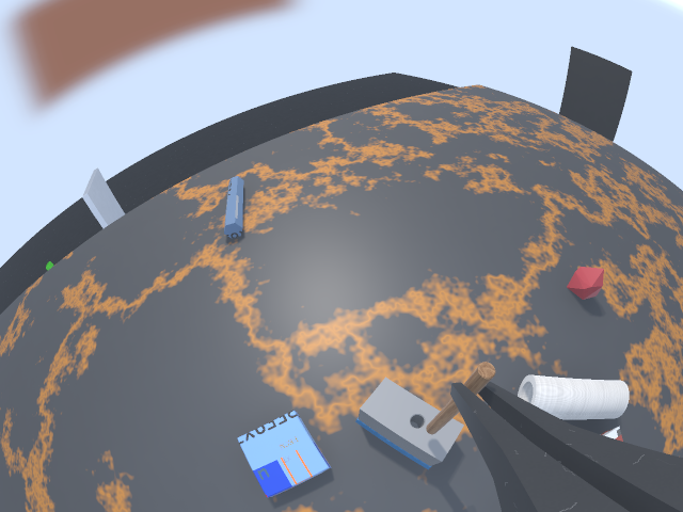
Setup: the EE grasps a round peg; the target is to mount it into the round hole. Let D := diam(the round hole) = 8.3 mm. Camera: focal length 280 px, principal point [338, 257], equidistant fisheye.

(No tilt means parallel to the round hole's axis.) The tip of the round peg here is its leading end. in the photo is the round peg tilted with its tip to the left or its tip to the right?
left
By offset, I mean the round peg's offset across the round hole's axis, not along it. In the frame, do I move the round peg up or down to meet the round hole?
up
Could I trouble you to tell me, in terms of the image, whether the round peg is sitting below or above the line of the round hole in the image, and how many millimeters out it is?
Below, 7.9 mm
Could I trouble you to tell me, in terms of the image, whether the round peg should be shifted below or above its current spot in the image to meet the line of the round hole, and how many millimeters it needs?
Above, 7.9 mm
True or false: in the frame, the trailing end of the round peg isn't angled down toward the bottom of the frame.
True
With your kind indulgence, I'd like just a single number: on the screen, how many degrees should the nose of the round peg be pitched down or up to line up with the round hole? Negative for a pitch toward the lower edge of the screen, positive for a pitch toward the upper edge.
+2.6°
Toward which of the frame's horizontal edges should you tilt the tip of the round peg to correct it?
Toward the top edge
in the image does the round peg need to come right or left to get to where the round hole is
left
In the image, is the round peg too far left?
No
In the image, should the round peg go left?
Yes
